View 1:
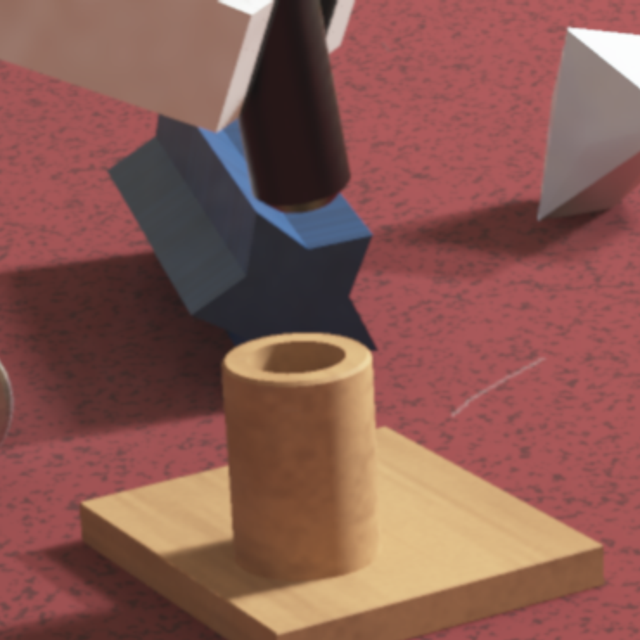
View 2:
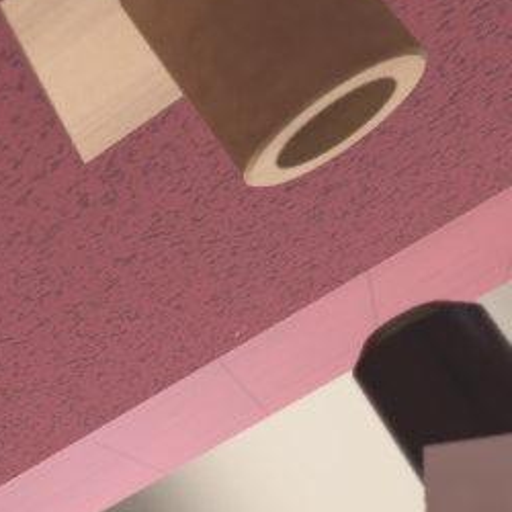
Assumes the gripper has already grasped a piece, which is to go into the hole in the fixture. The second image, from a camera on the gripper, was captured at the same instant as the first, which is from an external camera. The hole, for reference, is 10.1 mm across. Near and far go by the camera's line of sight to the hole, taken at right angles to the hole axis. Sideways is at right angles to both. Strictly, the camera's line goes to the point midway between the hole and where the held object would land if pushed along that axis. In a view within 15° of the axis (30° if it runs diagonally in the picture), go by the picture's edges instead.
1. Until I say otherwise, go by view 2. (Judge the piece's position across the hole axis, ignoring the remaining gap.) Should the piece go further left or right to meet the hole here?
right
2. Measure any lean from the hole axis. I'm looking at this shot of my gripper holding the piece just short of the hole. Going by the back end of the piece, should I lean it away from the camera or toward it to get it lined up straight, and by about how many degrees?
Away from the camera, 10°
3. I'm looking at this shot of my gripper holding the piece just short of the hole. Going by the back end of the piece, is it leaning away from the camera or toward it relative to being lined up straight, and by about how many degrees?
Toward the camera, 10°
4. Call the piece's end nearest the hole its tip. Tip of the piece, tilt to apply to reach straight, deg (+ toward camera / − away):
10°
